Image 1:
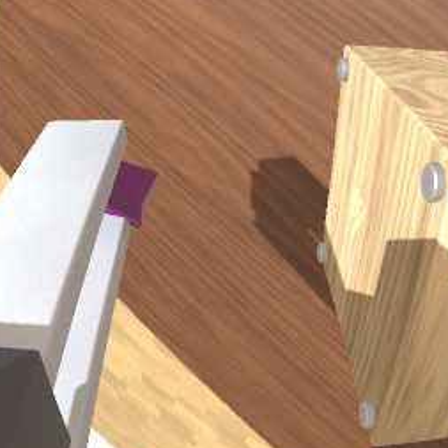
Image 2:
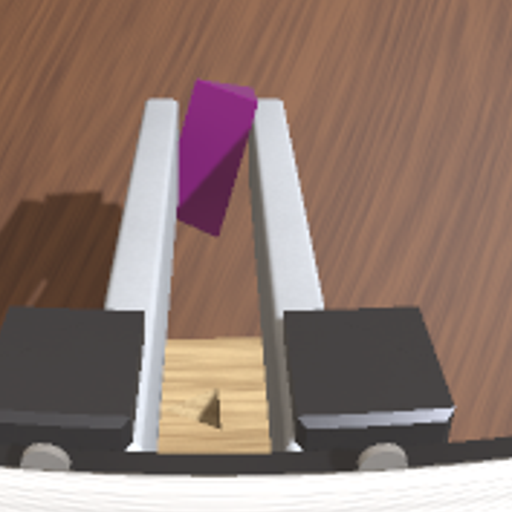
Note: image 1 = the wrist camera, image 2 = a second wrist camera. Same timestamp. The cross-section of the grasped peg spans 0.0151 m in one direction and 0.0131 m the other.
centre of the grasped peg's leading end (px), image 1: (147,201)
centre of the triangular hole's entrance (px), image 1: (356,209)
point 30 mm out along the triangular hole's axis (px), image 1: (234,210)
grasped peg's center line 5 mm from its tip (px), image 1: (128,195)
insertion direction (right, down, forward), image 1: [1.00, 0.00, 0.00]
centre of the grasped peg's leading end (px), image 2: (197,221)
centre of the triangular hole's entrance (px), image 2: (200,408)
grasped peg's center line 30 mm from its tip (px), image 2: (235,92)
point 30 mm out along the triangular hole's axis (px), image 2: (199,311)
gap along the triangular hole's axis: 51.4 mm
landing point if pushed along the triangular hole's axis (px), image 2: (199,397)
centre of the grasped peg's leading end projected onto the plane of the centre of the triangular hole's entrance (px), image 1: (352,201)
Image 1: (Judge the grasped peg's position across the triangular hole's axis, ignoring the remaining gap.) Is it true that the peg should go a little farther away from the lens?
No
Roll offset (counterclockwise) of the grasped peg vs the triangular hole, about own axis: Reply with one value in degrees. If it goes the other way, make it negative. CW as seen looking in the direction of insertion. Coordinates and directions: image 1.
-2
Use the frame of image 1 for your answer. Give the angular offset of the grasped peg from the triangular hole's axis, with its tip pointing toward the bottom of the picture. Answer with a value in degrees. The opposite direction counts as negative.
18
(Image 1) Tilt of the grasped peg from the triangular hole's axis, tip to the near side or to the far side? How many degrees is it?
far side, 1°
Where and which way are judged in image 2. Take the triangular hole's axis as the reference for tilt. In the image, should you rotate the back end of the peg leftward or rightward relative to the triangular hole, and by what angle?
Leftward, 16°
